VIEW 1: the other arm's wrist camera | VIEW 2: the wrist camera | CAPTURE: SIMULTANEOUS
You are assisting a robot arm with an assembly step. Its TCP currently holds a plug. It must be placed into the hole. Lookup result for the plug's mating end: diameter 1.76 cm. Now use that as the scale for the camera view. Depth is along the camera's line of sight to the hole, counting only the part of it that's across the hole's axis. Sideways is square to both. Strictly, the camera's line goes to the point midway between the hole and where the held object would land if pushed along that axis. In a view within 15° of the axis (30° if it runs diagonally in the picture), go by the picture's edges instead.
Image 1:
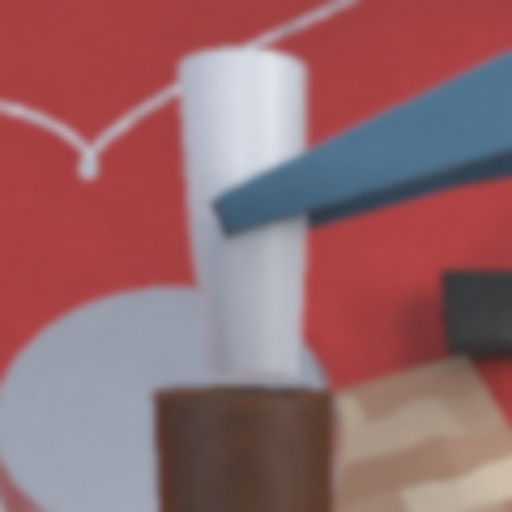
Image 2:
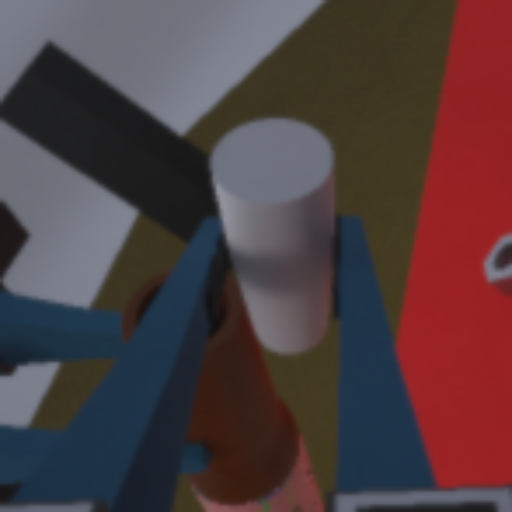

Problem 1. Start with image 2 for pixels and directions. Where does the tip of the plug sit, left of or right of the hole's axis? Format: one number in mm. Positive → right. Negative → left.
19

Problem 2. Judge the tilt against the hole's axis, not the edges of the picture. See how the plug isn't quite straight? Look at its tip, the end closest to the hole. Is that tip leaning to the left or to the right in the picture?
Left

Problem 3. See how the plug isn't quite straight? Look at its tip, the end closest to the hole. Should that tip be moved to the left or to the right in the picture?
Right

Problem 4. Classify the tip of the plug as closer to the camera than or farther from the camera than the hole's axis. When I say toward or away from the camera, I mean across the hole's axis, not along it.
Closer
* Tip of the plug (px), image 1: [253, 375]
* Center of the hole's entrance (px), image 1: [244, 390]
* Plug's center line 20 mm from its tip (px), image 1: [249, 241]
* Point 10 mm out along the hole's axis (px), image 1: [242, 312]
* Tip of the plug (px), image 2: [291, 323]
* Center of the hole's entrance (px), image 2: [182, 311]
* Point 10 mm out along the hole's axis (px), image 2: [168, 281]
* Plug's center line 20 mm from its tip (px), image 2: [283, 258]
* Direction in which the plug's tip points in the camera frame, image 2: [-0.03, 0.67, 0.74]
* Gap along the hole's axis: 1 mm
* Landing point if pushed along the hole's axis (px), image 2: [291, 325]
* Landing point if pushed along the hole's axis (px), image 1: [254, 380]

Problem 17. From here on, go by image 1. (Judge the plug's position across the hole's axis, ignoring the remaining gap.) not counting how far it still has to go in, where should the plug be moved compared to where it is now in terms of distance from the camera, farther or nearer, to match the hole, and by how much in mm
nearer, 23 mm

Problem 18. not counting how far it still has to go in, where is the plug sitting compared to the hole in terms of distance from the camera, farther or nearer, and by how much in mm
farther, 23 mm
